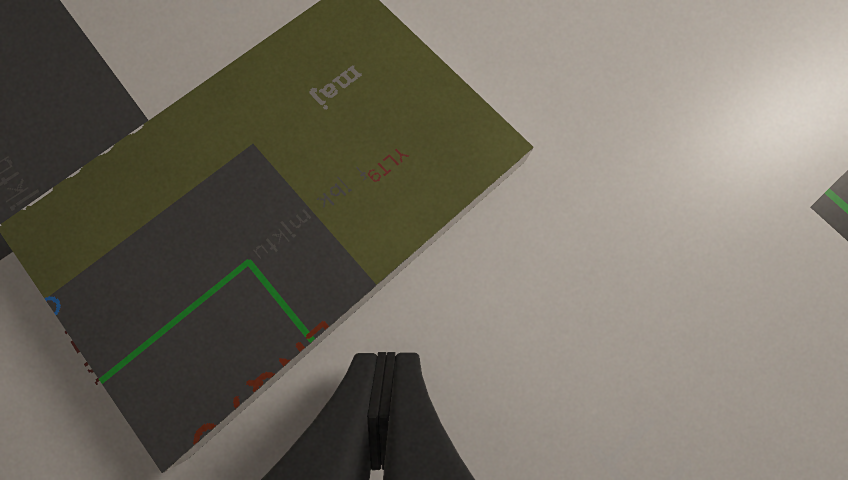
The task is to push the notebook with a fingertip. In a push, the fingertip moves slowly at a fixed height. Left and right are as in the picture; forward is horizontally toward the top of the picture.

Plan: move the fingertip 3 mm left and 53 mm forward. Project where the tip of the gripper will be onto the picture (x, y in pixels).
(381, 205)

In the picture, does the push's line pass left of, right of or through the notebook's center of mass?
Right of it

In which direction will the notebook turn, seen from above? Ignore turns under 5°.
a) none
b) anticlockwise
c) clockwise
b
